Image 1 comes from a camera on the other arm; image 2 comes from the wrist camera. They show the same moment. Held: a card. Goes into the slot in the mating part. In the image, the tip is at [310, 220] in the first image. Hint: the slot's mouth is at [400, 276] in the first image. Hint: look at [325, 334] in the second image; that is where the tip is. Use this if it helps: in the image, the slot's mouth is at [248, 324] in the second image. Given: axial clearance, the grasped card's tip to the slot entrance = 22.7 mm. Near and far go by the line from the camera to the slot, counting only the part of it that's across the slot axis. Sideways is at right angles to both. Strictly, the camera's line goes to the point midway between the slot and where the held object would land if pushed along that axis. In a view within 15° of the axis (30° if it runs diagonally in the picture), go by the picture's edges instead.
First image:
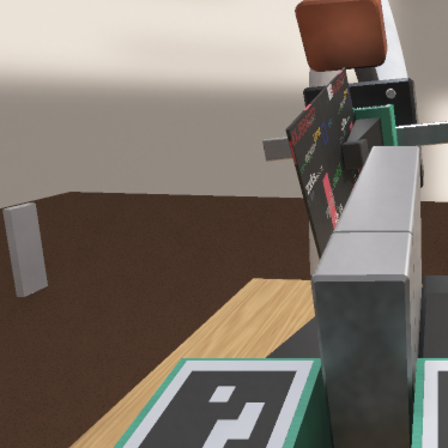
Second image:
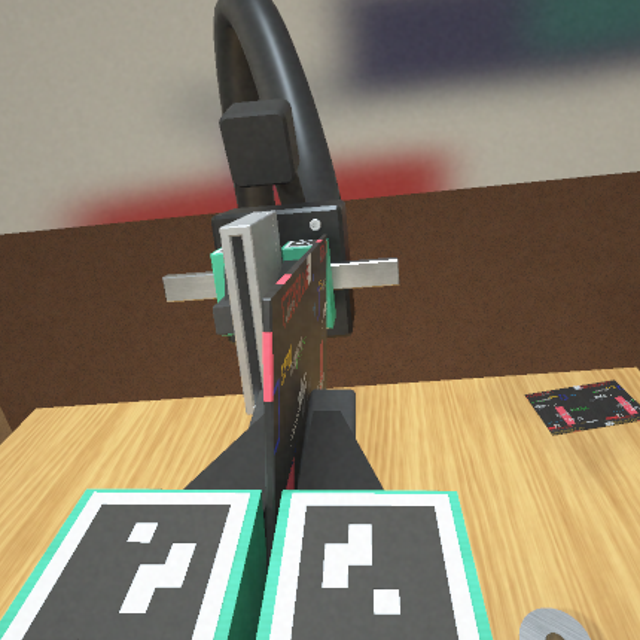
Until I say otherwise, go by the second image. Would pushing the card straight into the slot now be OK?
Not yet. Swing the card's rear end 5° further from the camera, pivoting on its tip. Roll it 5° anticlockwise, as seen from its rear end. Shift the card 0.021 m to the left and 0.016 m further from the camera. Then guide it straight in.
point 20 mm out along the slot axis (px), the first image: [405, 233]
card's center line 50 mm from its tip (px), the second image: [307, 413]
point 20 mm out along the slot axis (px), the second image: [231, 347]
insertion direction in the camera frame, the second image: [0.02, -0.21, 0.98]
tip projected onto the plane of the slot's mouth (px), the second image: [330, 309]
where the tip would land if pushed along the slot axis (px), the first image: [282, 267]
